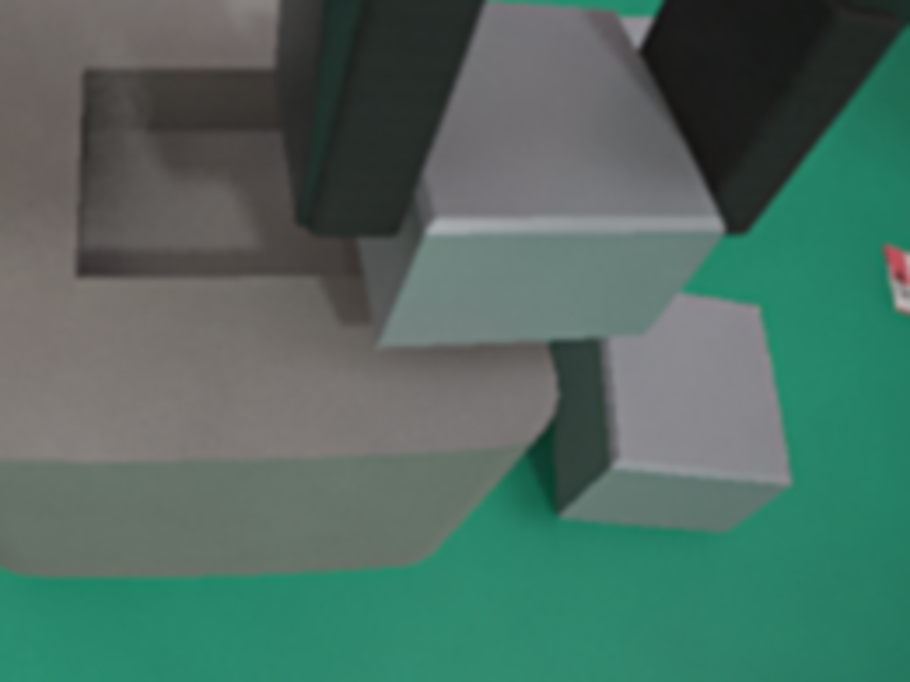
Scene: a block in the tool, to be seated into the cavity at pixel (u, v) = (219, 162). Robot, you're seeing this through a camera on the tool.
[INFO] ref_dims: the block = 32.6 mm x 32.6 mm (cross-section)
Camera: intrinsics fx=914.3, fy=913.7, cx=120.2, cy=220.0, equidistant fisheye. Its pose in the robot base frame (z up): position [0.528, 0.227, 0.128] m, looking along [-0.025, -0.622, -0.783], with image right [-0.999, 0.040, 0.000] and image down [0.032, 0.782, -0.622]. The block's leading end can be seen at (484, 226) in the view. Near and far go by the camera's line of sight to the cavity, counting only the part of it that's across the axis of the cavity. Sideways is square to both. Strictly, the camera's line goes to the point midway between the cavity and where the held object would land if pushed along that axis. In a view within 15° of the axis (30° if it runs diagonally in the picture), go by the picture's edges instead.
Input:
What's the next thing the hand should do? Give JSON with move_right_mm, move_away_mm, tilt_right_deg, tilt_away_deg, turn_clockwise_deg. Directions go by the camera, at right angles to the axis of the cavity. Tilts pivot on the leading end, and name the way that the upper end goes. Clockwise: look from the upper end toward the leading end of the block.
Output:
{"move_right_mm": -33.4, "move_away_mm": 2.6, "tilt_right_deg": 0, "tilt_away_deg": 1, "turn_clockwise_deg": 0}
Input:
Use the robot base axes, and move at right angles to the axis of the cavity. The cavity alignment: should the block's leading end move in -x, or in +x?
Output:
+x
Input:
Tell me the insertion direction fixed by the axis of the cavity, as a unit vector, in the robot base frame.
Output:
[0.00, 0.00, -1.00]
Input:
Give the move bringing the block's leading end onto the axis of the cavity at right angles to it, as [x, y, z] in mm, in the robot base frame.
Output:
[29.5, -15.9, 0.0]
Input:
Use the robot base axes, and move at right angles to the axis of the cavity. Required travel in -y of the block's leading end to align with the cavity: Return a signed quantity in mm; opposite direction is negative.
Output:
15.9
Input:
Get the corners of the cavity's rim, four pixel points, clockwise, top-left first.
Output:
(83, 67), (334, 70), (379, 275), (75, 277)
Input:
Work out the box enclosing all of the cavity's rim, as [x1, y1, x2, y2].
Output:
[75, 67, 379, 277]
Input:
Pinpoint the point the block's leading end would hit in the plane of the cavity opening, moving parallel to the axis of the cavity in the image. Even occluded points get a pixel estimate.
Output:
(470, 254)
